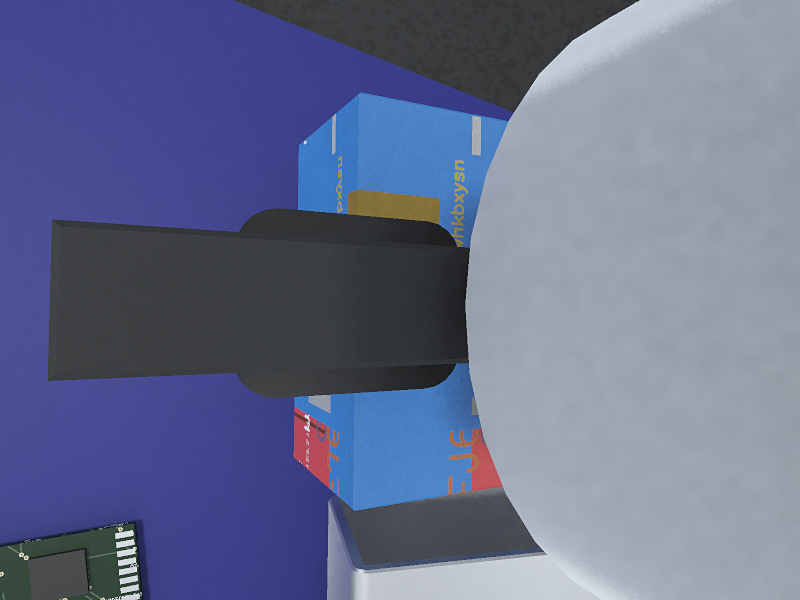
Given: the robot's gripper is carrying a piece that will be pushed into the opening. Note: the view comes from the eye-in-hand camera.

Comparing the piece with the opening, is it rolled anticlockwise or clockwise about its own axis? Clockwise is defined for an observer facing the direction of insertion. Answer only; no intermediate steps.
anticlockwise
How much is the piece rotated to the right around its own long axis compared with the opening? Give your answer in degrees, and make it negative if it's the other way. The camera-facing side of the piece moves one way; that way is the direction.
13
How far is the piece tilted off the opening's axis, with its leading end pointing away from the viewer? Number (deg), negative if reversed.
0
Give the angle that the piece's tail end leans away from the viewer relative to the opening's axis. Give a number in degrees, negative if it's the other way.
0
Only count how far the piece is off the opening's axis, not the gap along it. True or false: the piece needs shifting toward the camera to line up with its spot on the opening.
False
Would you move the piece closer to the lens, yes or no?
No
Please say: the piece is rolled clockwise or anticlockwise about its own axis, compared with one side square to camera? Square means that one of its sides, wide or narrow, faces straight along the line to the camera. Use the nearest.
anticlockwise
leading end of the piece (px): [448, 464]
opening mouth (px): [483, 514]
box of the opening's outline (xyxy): [338, 481, 653, 565]
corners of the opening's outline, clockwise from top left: [338, 497], [562, 481], [653, 535], [364, 565]
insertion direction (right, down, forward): [-0.01, 1.00, -0.02]
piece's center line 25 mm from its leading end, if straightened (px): [450, 338]
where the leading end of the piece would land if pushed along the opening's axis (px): [448, 518]
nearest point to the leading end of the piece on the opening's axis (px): [483, 461]
